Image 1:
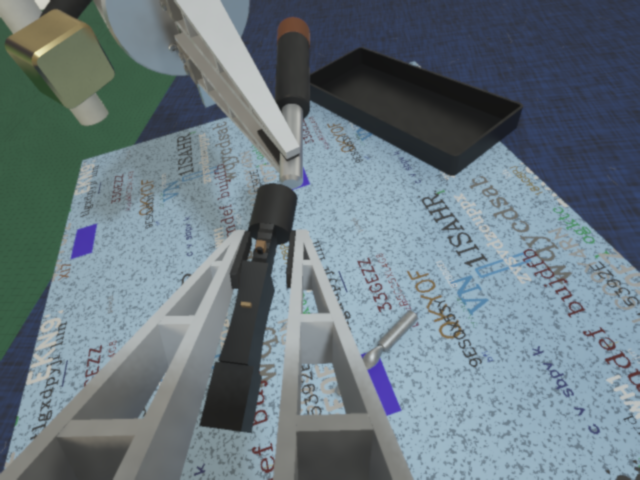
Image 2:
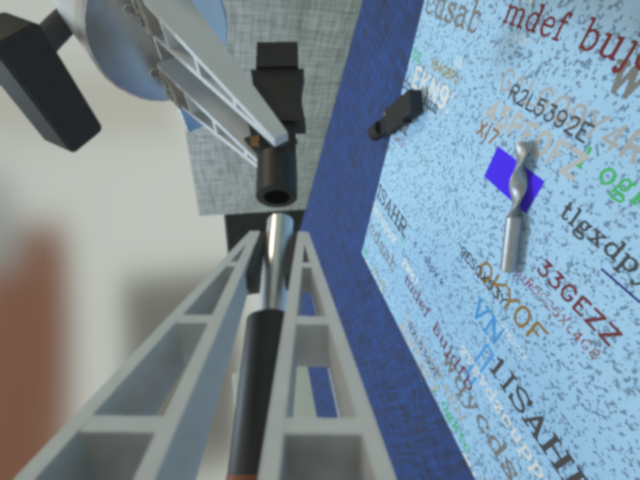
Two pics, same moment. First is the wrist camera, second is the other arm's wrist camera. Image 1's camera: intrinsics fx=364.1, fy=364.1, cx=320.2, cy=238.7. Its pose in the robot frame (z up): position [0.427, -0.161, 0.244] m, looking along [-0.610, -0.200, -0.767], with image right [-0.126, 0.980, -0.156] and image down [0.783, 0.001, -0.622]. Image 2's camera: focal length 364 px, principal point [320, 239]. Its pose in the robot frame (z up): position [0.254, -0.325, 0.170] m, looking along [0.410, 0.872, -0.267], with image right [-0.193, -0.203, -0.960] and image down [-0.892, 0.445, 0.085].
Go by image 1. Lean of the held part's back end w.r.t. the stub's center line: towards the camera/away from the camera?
Towards
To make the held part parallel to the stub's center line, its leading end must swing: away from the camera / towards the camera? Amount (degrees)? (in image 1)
2° towards
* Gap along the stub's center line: 6.3 mm
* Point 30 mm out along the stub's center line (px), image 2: [285, 162]
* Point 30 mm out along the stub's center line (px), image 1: [289, 252]
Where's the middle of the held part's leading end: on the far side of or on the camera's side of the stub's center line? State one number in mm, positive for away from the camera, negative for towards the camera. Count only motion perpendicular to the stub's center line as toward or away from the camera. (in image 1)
-1.1
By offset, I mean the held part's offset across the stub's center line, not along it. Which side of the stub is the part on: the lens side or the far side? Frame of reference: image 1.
the lens side
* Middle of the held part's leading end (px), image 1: [277, 195]
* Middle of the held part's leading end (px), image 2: [276, 197]
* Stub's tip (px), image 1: [290, 184]
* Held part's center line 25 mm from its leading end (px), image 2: [277, 146]
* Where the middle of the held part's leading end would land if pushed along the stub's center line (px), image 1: [278, 182]
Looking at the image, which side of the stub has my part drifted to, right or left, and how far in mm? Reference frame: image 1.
Left, 5.1 mm
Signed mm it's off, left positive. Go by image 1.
5.1 mm
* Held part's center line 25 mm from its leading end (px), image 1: [265, 251]
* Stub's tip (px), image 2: [280, 218]
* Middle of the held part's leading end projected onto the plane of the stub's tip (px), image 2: [275, 210]
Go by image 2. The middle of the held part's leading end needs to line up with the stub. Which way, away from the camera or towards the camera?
Away
